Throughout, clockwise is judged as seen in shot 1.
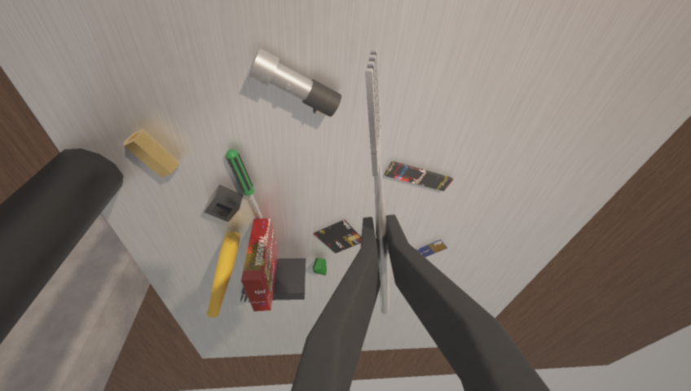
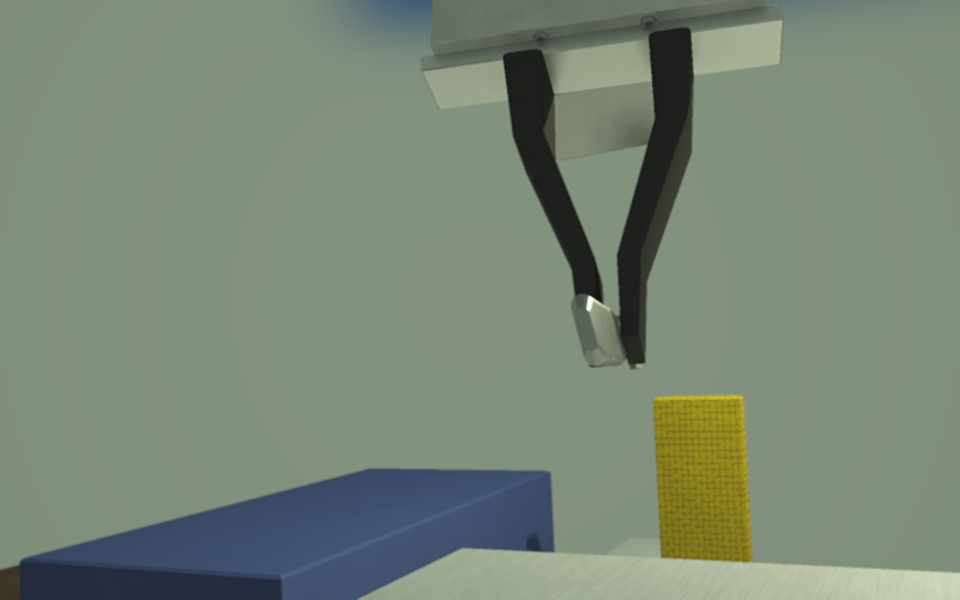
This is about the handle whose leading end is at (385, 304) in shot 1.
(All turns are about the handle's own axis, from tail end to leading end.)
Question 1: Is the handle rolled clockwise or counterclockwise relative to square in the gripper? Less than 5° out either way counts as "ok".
clockwise
